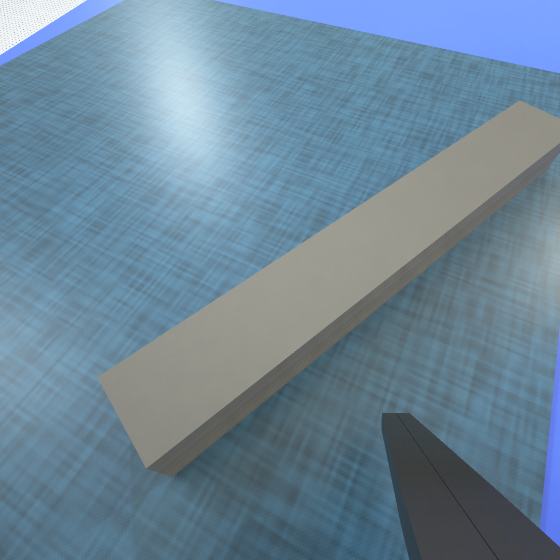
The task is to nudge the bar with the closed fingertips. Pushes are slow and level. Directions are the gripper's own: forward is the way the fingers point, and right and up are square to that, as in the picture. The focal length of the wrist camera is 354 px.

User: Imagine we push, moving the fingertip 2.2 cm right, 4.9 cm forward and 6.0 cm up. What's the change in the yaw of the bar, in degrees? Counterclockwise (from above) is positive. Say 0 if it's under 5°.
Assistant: 0

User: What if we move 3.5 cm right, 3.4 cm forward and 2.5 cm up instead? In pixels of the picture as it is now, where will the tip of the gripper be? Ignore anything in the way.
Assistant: (458, 315)
